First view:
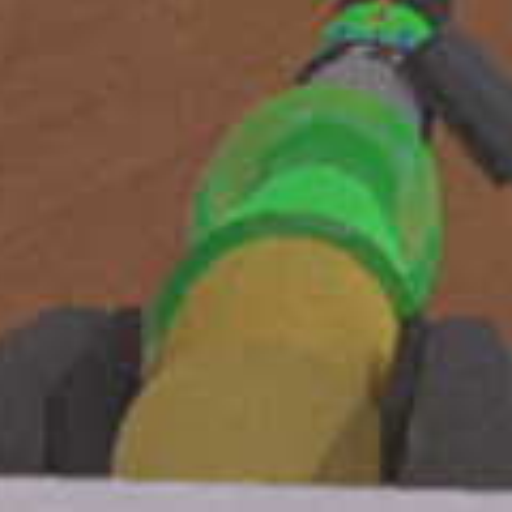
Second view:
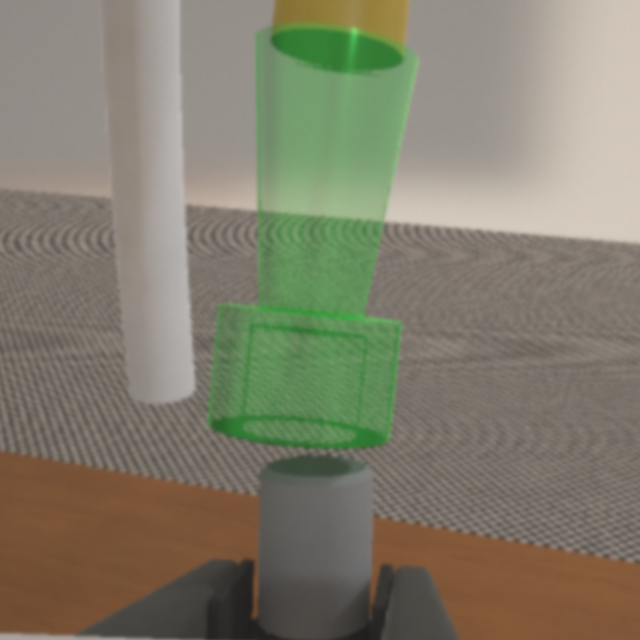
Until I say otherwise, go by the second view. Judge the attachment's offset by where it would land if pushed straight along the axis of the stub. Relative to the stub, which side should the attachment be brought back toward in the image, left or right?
Right
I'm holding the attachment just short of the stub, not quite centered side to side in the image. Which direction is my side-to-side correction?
Rightward.
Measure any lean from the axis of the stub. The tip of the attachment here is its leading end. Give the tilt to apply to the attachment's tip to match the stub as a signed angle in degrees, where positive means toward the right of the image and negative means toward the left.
+4.5°
